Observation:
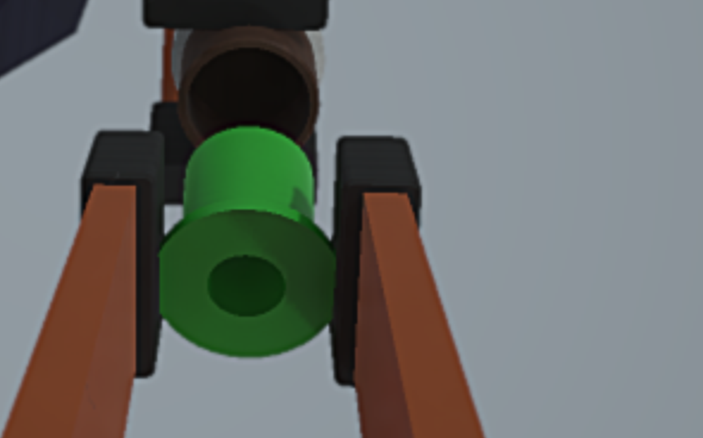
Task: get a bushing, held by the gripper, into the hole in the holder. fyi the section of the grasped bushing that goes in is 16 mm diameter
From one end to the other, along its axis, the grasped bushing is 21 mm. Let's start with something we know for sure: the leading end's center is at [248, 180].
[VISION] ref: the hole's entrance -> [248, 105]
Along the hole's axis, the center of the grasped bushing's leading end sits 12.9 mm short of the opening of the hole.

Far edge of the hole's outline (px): [248, 161]
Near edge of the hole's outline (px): [247, 47]
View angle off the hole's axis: 22°
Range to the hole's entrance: 19.8 cm
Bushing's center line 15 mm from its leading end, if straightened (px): [249, 234]
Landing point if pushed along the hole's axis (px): [248, 140]
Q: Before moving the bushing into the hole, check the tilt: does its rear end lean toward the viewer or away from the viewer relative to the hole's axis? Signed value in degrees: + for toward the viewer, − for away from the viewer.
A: -10
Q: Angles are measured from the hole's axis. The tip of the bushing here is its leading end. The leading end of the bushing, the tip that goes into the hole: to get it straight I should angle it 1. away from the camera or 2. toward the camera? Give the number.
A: 1
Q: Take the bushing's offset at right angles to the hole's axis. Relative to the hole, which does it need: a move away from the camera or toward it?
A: toward
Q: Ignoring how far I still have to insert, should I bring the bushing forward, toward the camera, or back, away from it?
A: I should bring it forward.
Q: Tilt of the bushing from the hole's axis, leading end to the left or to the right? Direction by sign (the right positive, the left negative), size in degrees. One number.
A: 1
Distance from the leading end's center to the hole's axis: 5.1 mm
